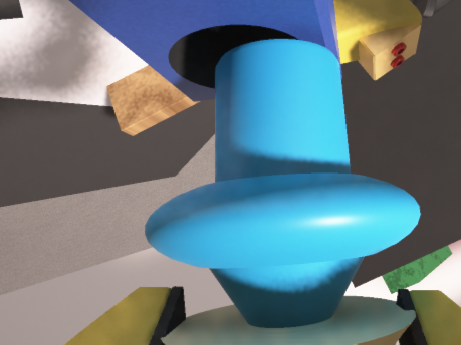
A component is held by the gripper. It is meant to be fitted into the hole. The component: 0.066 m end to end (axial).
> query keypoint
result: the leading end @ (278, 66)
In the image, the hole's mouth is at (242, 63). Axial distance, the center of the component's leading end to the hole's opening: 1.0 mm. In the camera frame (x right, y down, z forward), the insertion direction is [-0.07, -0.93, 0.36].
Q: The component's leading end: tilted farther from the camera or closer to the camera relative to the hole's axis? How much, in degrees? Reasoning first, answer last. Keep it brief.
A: If it were straight, the component would be seen about 63° from end-on
It's seen about 67° from end-on
Its tail end leans 67 - 63 = 4° farther from the camera, so its leading end points closer to the camera
Answer: 4° closer

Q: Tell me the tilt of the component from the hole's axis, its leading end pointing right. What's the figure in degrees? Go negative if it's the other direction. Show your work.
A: Leading end at (278, 66)
50 mm back along its center line: (290, 318)
If it were straight, that would be at (290, 322)
The difference has a component of 1.5 px right
At about 5.63 px/mm, that's 1.5 / 5.63 = 0.3 mm
Its tail end leans asin(0.3 / 50) = 0° that way
Answer: 0

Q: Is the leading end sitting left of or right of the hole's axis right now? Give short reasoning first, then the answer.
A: Leading end at (278, 66), hole at (242, 63)
Gap along the axis ≈ 1.0 mm
Pushed straight in, it lands at (277, 62)
Its miss has a component of 35.6 px right
Scale that way ≈ 4.56 px/mm
Offset = 35.6 / 4.56 = 7.8 mm
Answer: right

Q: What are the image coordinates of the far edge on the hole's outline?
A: (245, 91)
